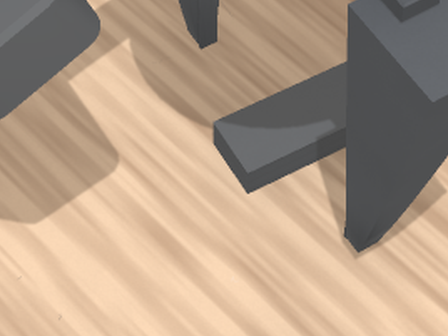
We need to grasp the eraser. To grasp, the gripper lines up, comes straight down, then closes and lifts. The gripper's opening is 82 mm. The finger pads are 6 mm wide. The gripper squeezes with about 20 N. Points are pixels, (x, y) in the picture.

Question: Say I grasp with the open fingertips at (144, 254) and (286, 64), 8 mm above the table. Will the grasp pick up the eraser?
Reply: No.
